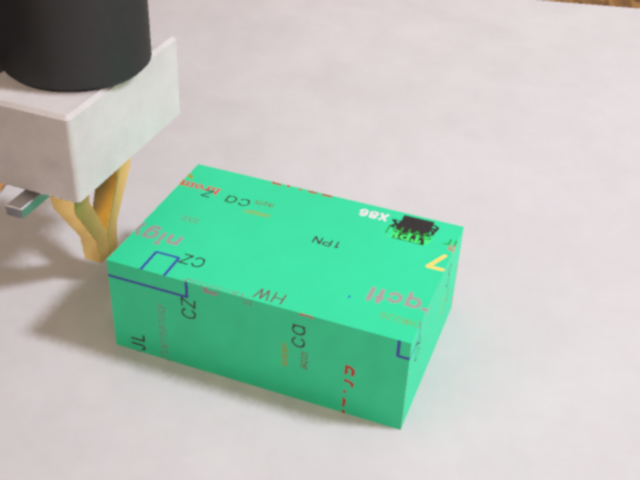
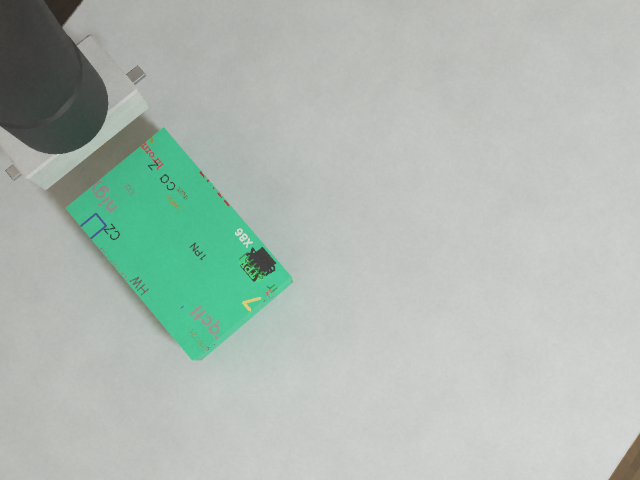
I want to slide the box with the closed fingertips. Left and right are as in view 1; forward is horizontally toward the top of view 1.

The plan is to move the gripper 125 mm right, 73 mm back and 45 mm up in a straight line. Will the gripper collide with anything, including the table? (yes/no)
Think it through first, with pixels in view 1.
Path of the gripper's tip: (101, 252) to (324, 275)
Height above the table: 15 mm to 60 mm
After 34 mm, a finger hits the box at (168, 195).
Answer: yes
